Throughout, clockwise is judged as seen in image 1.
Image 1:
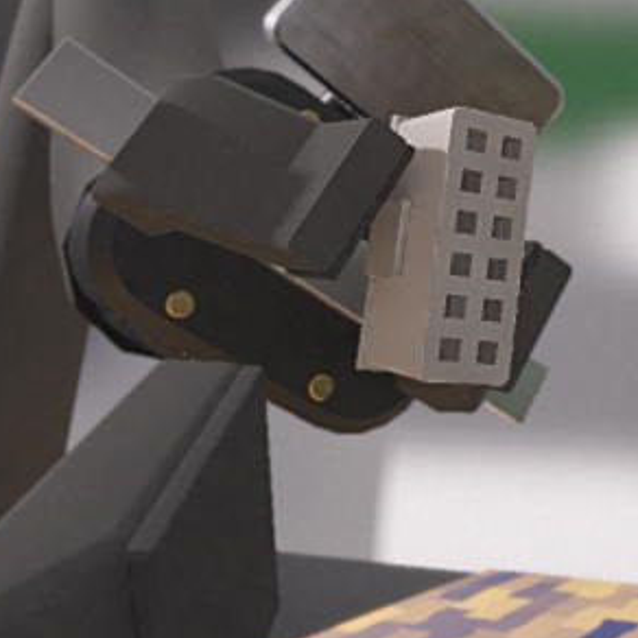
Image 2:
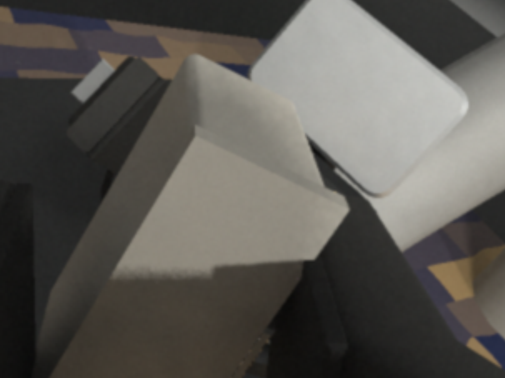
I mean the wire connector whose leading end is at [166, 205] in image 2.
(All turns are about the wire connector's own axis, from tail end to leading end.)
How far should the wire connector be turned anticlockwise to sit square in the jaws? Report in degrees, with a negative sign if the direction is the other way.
-25
